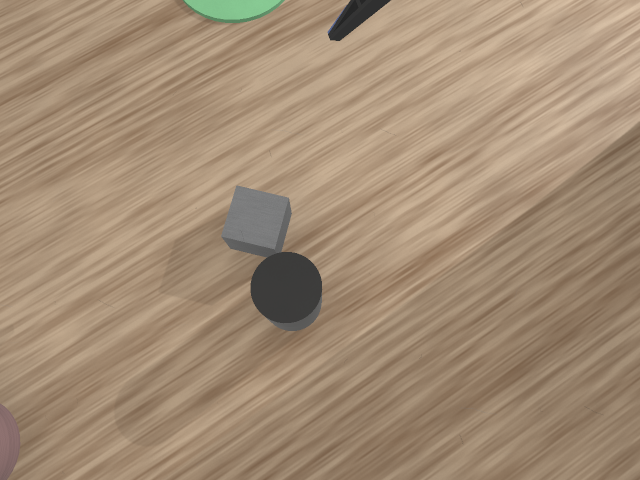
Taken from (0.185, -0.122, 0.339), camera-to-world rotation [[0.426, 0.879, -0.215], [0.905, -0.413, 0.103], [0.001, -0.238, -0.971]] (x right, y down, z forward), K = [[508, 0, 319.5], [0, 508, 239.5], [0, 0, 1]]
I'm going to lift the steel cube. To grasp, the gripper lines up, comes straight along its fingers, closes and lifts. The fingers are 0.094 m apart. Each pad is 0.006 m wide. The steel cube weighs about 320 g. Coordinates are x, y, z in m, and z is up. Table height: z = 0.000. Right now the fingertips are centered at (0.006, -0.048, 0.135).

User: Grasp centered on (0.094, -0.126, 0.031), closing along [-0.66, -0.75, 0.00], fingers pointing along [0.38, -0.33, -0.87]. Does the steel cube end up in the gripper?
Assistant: Yes
